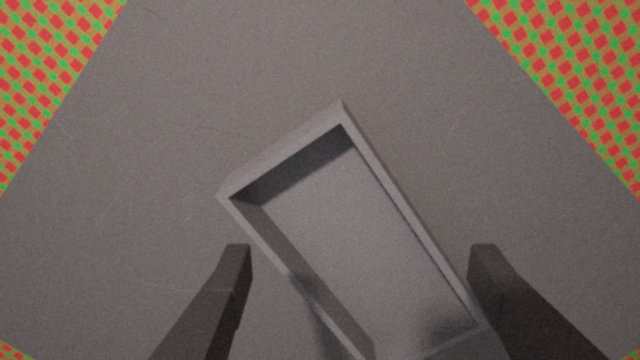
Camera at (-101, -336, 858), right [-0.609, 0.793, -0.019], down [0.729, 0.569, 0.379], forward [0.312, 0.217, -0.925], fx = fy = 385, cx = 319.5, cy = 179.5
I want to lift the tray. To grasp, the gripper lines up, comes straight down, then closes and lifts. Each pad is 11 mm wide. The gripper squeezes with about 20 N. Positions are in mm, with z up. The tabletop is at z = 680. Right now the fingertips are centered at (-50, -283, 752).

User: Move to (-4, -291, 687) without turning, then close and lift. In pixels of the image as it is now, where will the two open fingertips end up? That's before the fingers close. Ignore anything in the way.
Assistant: (212, 240) and (348, 240)

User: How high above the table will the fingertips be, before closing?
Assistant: 7 mm

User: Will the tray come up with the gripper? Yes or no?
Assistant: Yes

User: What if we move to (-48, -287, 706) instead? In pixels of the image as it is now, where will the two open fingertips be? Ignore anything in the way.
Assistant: (260, 199) and (421, 198)

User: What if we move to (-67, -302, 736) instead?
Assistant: (241, 171) and (447, 171)

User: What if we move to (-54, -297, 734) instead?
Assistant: (234, 205) and (431, 204)
